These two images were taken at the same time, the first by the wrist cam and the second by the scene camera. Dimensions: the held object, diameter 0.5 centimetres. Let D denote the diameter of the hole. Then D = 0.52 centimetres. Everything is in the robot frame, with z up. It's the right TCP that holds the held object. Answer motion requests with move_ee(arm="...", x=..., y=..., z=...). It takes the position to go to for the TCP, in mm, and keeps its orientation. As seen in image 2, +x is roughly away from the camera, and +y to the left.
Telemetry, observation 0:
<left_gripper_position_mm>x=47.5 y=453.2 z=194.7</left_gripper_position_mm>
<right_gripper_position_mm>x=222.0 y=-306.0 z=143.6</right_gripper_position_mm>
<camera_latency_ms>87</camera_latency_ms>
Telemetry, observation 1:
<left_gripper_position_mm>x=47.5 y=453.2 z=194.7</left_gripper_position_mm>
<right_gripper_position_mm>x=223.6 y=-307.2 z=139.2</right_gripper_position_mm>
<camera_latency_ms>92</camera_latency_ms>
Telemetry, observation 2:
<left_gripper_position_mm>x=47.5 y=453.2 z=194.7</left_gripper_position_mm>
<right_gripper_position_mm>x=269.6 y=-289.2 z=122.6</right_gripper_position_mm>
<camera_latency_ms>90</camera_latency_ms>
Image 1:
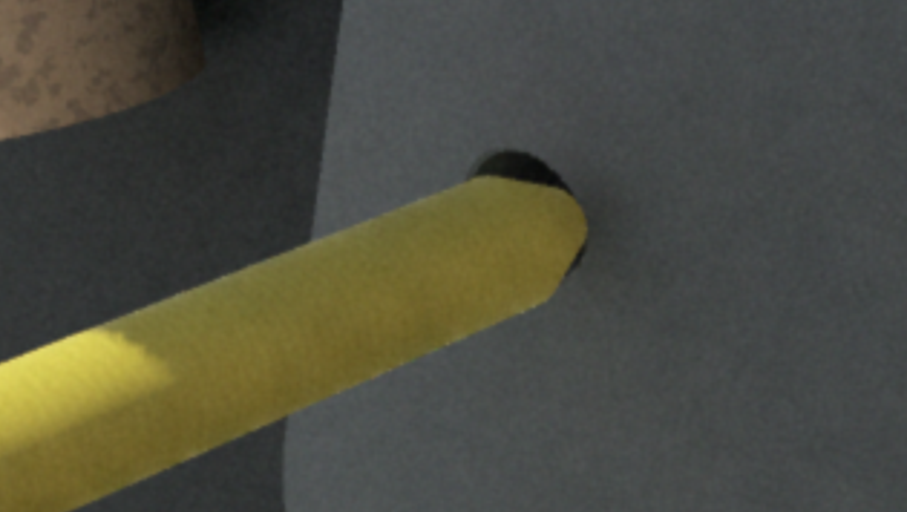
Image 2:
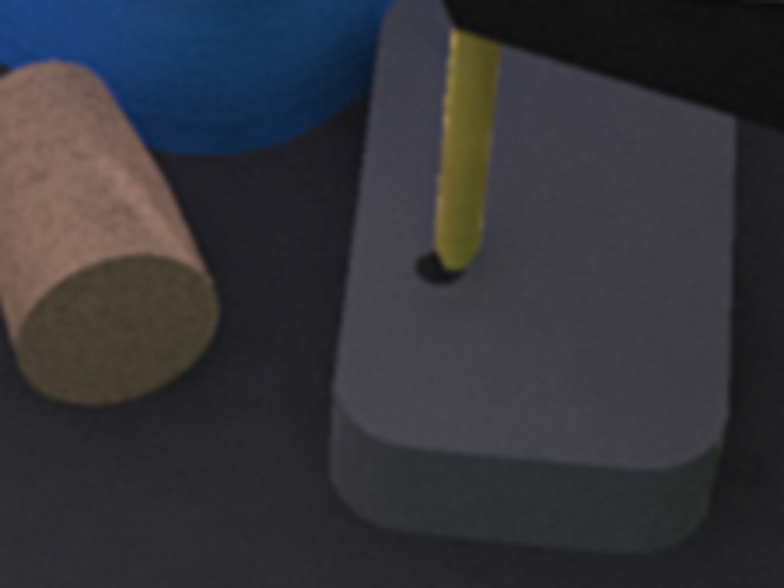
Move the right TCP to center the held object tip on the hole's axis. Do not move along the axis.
move_ee(arm="right", x=268.7, y=-287.6, z=122.6)
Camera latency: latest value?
90 ms
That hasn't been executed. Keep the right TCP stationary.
move_ee(arm="right", x=269.6, y=-289.2, z=122.6)
